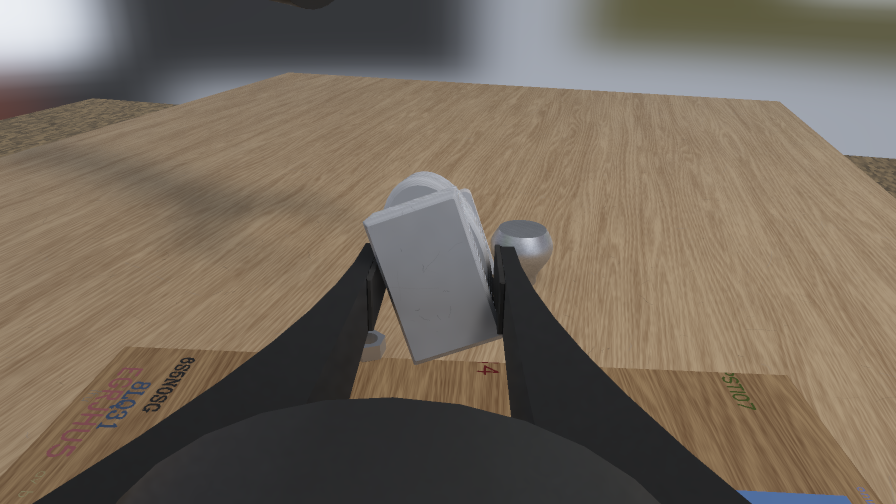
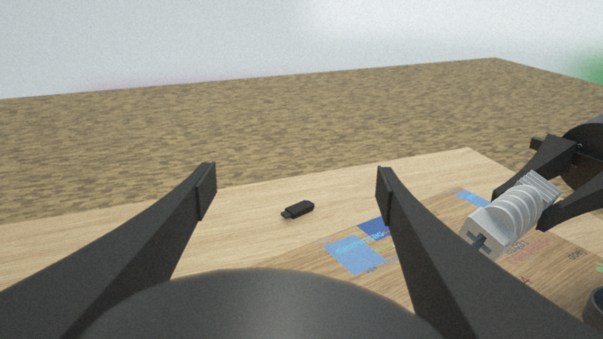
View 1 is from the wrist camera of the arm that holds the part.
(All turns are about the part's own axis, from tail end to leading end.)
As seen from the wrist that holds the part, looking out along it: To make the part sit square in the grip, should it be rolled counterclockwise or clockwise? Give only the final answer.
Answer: Clockwise
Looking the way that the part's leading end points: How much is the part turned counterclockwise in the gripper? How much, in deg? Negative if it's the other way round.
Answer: 20
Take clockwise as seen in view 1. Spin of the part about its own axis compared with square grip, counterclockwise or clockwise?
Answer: Counterclockwise
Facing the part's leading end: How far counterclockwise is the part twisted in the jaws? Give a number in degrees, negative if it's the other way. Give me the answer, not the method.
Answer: -20
